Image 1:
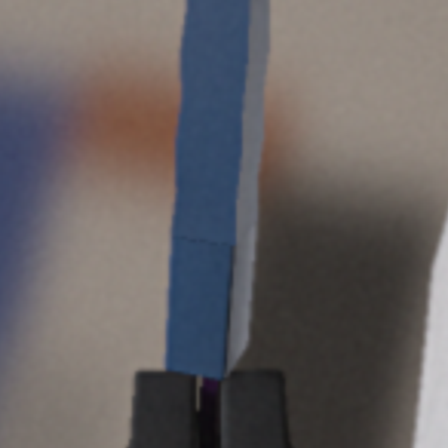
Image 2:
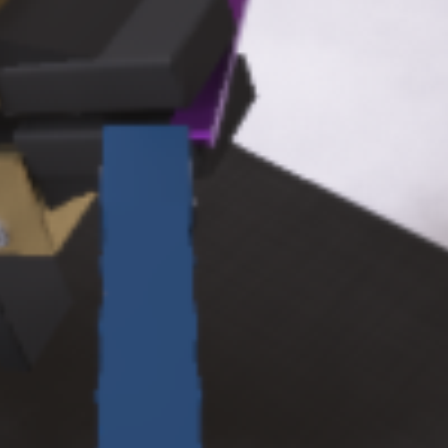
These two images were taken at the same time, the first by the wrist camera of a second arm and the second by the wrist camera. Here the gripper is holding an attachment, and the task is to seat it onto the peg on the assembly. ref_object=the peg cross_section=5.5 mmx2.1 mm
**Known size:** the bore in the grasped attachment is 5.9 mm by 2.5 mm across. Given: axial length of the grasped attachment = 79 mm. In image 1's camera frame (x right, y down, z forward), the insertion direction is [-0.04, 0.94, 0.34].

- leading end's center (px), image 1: (207, 357)
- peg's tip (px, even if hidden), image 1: (213, 340)
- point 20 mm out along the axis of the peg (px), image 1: (219, 196)
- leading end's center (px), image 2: (146, 148)
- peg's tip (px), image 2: (190, 141)
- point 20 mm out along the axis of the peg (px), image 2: (161, 245)
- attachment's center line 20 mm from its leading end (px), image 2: (147, 250)
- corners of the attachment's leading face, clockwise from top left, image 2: (103, 124), (189, 123), (189, 171), (104, 171)
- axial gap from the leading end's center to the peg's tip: 1.3 mm
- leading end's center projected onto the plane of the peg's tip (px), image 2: (148, 142)
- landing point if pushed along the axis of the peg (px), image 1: (206, 366)
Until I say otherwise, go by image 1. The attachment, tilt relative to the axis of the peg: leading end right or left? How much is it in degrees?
1° left
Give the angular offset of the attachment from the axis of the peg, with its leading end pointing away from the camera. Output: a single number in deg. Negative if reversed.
-11
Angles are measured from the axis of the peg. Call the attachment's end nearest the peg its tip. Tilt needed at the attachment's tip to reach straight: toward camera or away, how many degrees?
Away, 11°
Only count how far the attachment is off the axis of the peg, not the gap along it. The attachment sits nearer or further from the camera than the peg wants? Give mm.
Nearer, 5.3 mm.
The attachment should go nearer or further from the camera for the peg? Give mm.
Further, 5.3 mm.
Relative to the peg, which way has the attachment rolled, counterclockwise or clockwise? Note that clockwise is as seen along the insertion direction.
clockwise
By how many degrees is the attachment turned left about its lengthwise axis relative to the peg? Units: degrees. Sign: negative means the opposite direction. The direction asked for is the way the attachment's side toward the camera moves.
8
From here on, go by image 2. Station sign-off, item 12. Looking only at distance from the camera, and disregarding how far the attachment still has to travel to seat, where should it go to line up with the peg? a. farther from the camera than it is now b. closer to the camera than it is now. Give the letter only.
b
